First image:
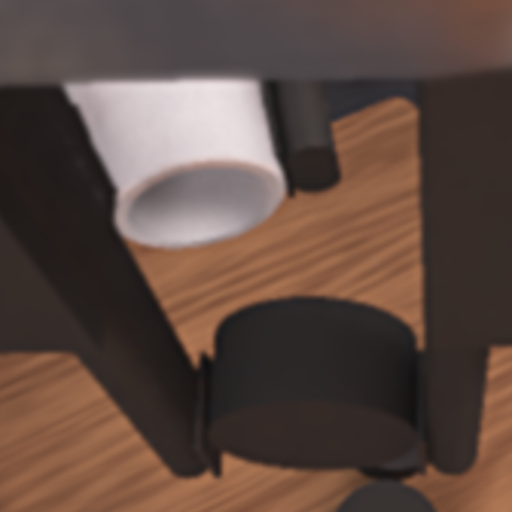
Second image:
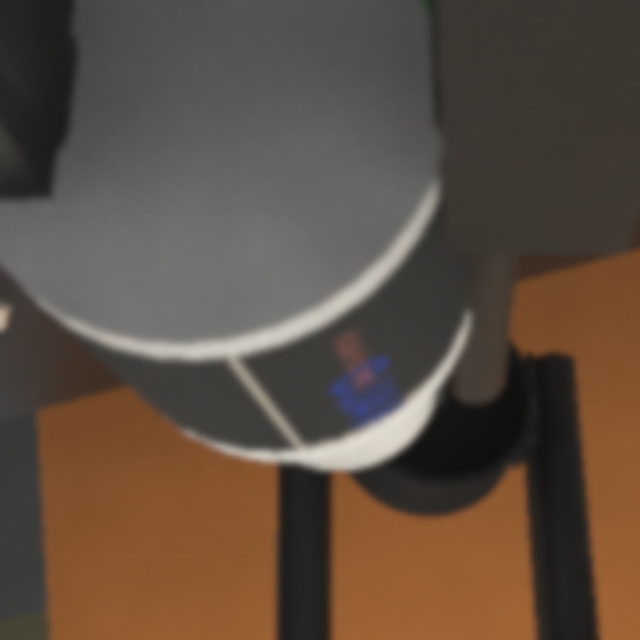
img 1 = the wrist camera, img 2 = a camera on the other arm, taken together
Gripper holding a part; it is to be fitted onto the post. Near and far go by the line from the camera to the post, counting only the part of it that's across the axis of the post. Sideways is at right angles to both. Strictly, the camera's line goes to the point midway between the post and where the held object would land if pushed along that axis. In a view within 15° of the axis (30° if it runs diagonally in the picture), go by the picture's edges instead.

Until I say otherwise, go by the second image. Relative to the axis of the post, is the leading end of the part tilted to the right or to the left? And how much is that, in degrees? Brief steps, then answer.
Leading end at (441,392)
10 mm back along its center line: (433,412)
If it were straight, that would be at (446,407)
The difference has a component of 14.2 px to the left
At about 5.03 px/mm, that's 14.2 / 5.03 = 2.8 mm
Its rear end leans asin(2.8 / 10) = 16° that way, so its leading end points to the right
Answer: 16° right
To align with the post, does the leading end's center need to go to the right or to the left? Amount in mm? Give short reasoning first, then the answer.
Leading end at (441,392), post at (342,375)
Gap along the axis ≈ 29.6 mm
Pushed straight on, it lands at (426,339)
Its miss has a component of 91.0 px to the right
Scale that way ≈ 5.99 px/mm
Offset = 91.0 / 5.99 = 15.2 mm
Answer: 15.2 mm left
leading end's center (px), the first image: (316,341)
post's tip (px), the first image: (200,206)
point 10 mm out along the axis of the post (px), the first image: (212,254)
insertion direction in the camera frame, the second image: [-0.07, -0.30, -0.95]
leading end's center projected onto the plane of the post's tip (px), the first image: (278,201)
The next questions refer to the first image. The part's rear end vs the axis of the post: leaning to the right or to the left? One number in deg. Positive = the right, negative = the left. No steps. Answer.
-16
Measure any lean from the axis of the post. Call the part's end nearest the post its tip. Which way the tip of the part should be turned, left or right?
It should be turned to the left.
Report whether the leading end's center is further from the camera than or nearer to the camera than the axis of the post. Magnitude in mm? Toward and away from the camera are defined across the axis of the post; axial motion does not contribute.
4.9 mm further
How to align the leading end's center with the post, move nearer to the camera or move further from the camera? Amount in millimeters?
4.9 mm nearer
